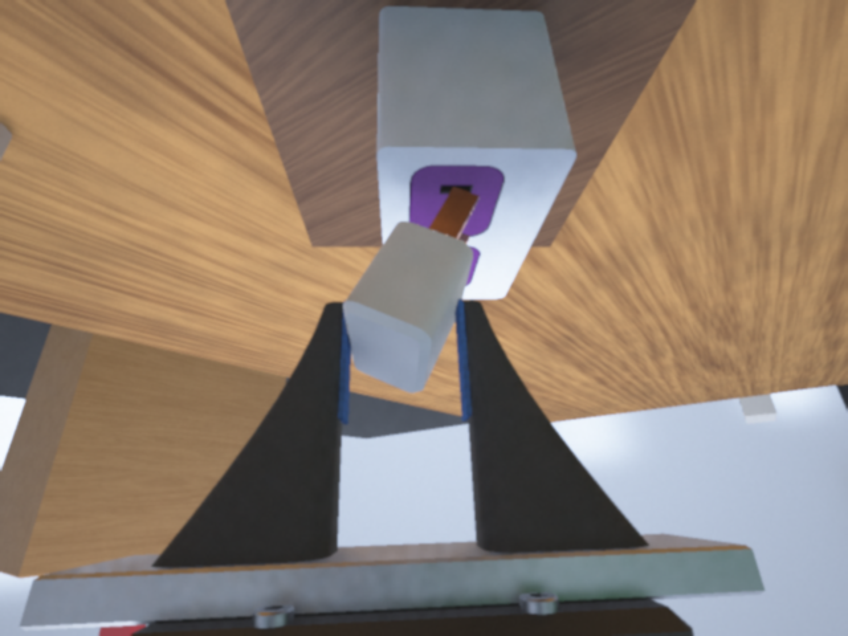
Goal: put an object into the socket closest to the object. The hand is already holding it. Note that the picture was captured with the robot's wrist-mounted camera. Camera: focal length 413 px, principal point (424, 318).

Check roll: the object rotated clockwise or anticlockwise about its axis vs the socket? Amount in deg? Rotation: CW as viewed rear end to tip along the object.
1° anticlockwise

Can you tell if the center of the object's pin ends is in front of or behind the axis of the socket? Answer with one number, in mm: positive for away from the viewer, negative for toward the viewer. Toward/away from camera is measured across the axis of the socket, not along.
-9.0

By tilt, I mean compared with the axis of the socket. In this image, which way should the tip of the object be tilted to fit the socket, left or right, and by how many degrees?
Left, 24 degrees

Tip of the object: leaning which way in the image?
Right

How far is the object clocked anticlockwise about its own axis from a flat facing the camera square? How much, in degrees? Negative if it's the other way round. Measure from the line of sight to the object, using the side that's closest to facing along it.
13

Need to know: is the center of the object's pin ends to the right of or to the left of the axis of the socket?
Right

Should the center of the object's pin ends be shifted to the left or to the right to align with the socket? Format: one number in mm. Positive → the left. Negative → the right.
2.1

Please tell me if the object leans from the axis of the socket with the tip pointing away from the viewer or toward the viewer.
Away

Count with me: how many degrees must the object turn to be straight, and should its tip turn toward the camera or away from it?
14 degrees, toward the camera.

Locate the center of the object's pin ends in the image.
(462, 213)

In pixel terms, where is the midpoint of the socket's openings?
(453, 205)

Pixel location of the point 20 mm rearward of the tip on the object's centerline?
(430, 272)

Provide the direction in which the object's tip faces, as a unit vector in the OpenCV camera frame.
[0.39, -0.76, 0.52]

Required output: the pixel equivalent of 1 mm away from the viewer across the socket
2.4

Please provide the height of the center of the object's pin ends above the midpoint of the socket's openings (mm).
9.8

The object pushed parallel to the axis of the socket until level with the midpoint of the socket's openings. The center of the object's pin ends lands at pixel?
(459, 181)

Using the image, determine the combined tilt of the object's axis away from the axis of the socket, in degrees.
27
